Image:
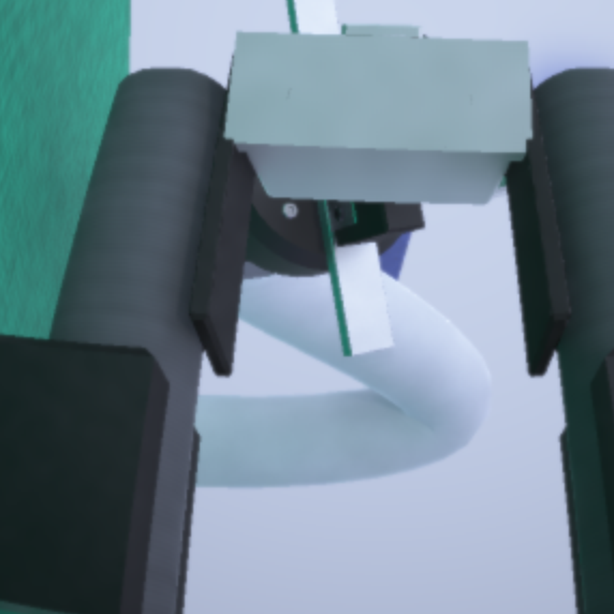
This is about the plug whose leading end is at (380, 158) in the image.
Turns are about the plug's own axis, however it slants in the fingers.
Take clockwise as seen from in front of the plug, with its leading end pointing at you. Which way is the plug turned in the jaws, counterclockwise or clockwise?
counterclockwise
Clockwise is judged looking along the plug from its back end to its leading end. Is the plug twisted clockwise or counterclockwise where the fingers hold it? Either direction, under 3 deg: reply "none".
none
